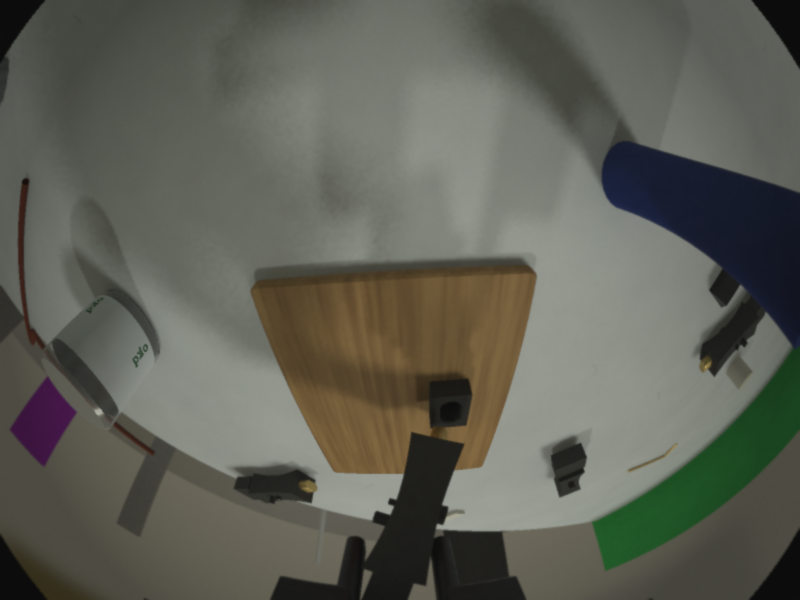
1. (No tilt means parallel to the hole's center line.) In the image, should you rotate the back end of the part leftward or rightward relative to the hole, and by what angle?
Rightward, 18°

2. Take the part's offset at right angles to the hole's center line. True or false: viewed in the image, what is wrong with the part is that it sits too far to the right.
False

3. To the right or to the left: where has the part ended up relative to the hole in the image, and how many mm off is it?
To the left, 4.4 mm

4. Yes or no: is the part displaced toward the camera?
No

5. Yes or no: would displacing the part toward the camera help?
Yes

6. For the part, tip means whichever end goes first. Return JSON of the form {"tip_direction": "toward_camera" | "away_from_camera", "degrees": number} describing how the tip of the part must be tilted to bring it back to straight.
{"tip_direction": "away_from_camera", "degrees": 3}
